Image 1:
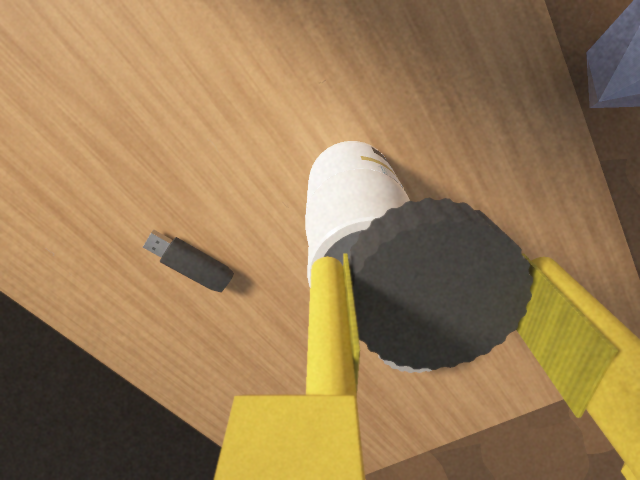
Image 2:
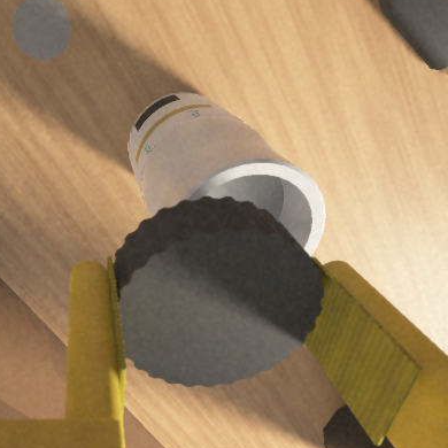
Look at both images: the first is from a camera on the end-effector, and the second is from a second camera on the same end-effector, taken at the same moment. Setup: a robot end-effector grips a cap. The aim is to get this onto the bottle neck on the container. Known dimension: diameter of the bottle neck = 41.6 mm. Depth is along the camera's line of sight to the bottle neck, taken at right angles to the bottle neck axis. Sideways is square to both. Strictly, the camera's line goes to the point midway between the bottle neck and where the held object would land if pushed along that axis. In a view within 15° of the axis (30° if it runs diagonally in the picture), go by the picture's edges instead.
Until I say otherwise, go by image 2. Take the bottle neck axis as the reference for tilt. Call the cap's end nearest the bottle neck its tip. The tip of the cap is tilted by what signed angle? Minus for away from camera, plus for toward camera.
+2°

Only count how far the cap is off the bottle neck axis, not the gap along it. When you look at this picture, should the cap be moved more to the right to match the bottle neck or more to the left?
right

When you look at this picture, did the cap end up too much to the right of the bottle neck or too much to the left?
left

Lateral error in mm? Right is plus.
-15.8 mm
